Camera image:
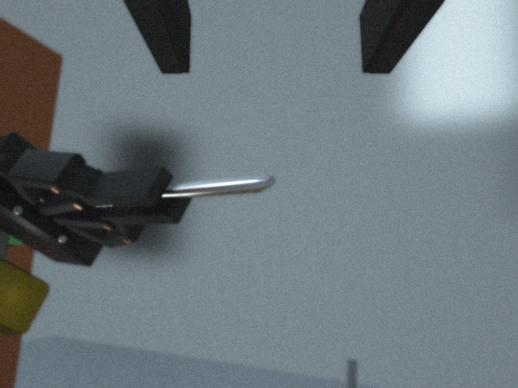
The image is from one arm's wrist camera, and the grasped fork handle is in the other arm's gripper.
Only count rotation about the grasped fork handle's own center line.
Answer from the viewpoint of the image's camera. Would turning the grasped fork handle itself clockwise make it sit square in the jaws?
no
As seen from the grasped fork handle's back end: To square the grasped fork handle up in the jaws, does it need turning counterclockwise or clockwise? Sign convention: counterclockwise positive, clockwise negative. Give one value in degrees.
-26
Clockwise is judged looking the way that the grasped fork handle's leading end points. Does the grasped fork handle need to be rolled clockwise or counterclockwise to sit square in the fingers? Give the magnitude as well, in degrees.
clockwise, 26°
